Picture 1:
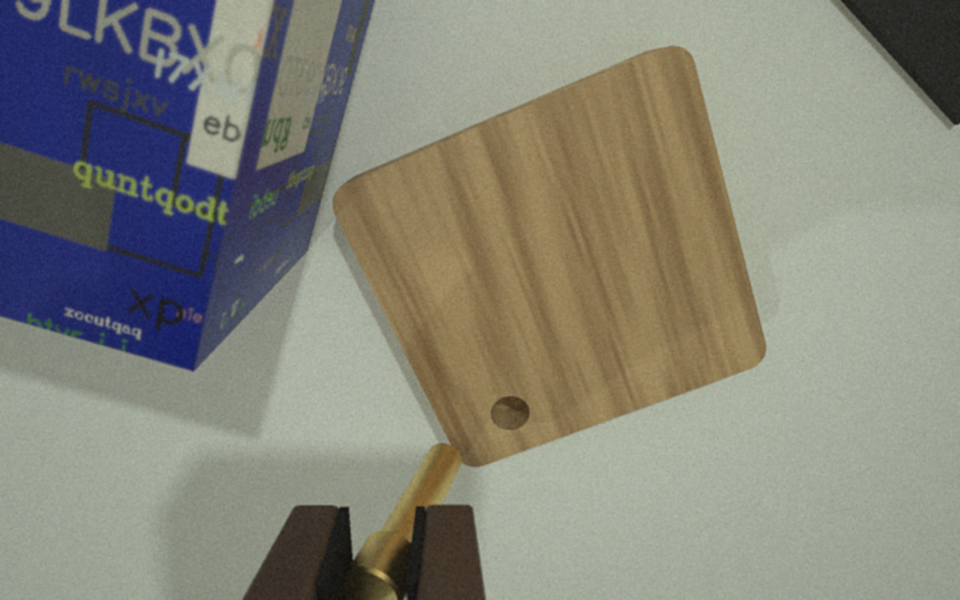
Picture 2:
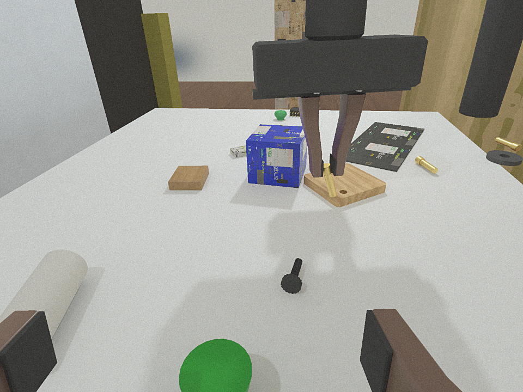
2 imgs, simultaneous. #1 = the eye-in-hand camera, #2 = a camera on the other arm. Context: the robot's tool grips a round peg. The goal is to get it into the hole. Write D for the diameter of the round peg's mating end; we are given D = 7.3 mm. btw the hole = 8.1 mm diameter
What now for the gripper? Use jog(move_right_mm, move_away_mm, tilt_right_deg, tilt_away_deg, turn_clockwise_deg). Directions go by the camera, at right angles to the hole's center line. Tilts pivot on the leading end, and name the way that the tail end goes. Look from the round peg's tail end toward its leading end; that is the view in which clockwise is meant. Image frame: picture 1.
jog(13.7, -8.3, 17, 0, 0)
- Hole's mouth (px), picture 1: (510, 413)
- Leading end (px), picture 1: (445, 457)
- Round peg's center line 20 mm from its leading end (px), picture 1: (408, 524)
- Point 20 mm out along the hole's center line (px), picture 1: (519, 475)
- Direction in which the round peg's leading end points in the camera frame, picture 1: [0.27, -0.34, 0.90]
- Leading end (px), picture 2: (333, 195)
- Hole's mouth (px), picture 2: (343, 191)
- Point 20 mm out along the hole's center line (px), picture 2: (345, 174)
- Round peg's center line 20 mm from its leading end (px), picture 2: (328, 178)
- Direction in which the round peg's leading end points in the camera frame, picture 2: [0.33, 0.80, 0.50]
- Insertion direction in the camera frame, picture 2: [0.03, 0.87, 0.50]
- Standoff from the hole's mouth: 2.1 mm
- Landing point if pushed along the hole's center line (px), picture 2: (333, 197)
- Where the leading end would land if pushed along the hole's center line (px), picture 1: (445, 451)

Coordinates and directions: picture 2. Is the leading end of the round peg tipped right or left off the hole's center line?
Right

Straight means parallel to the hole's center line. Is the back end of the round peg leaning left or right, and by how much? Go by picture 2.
Left, 16.2°

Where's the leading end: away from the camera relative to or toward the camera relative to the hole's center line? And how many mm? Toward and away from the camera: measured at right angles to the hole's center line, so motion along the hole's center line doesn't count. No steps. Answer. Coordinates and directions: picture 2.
12.8 mm toward
